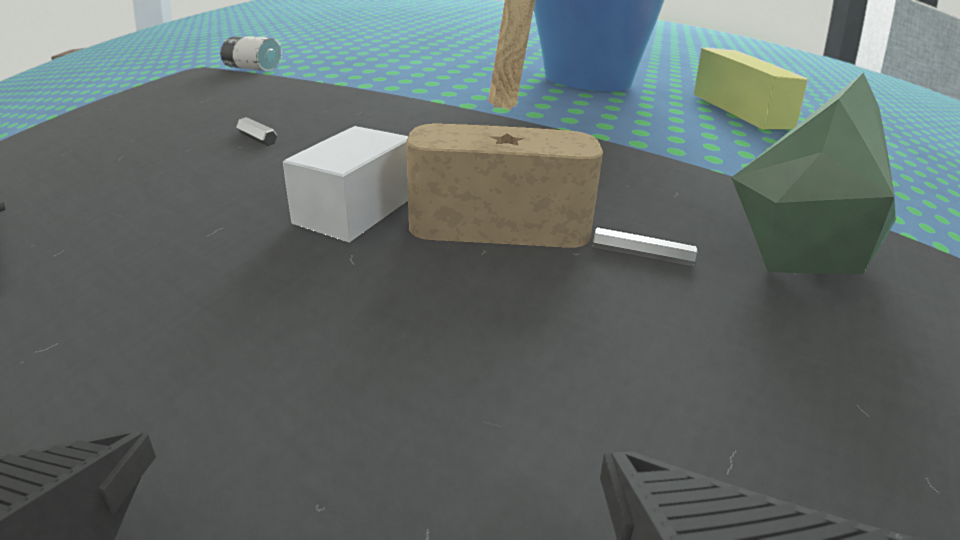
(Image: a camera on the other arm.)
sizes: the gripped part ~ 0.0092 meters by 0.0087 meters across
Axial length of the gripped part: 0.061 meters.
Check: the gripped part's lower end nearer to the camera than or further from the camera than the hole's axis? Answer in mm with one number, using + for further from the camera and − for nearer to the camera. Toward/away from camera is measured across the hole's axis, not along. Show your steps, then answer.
Tip at (502, 105), hole at (507, 139)
Gap along the axis ≈ 8.4 mm
Pushed straight in, it lands at (500, 129)
Its miss has a component of 9.4 px further from the camera
Scale that way ≈ 1.04 px/mm
Offset = 9.4 / 1.04 = 9.0 mm
=> 9.0

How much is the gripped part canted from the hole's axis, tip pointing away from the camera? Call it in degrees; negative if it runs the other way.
0

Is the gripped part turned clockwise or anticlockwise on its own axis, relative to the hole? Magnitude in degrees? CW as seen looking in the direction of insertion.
0°

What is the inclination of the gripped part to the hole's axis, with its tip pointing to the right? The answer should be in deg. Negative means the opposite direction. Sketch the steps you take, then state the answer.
Tip at (502, 105)
30 mm back along its center line: (517, 14)
If it were straight, that would be at (506, 13)
The difference has a component of 11.2 px to the right
At about 3.32 px/mm, that's 11.2 / 3.32 = 3.4 mm
Its upper end leans asin(3.4 / 30) = 7° that way, so its tip points to the left
=> -7
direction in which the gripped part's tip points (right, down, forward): [-0.15, 0.82, 0.56]
